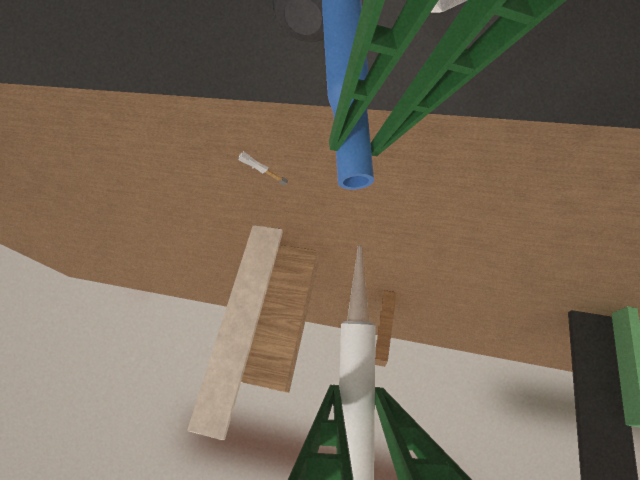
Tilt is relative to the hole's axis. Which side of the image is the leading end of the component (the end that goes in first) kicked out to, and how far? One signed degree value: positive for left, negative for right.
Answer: -5.6°

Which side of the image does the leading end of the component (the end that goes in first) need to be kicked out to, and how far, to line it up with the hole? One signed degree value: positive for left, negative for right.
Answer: 5.6°

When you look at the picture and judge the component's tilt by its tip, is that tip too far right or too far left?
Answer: The tip is too far right.

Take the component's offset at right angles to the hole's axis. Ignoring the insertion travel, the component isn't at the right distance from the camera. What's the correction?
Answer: Bring it closer to the camera.
